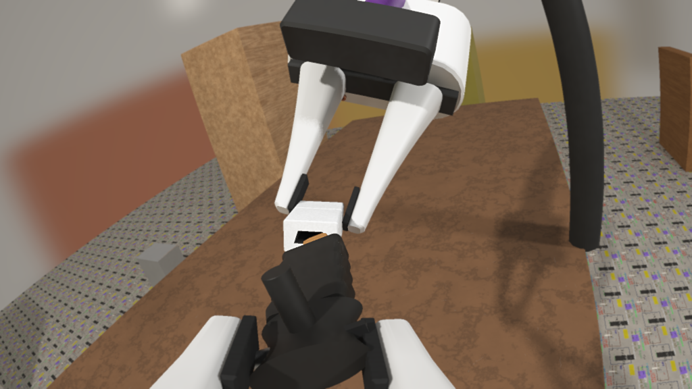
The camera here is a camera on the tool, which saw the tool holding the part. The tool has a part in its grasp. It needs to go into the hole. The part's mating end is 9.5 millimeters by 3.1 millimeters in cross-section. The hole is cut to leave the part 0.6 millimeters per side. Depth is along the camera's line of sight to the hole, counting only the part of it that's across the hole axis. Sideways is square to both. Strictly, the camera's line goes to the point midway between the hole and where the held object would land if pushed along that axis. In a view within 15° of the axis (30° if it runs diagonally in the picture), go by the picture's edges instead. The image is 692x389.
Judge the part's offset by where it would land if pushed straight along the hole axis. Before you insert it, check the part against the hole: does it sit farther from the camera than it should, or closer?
Closer
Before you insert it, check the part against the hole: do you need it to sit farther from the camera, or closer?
Farther
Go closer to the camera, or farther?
Farther.
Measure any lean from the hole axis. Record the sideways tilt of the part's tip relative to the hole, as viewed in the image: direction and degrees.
Left, 6°
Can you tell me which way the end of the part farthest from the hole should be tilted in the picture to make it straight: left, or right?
Left
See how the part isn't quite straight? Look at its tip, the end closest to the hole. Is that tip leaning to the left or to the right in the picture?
Left
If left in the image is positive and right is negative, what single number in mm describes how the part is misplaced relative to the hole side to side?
-2.0 mm
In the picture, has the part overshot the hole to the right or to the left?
It has overshot to the right.
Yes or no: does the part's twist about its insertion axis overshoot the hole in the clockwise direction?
No
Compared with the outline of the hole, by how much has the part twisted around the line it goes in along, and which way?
Anticlockwise, 23°.
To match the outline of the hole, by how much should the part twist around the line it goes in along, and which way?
Clockwise, 23°.
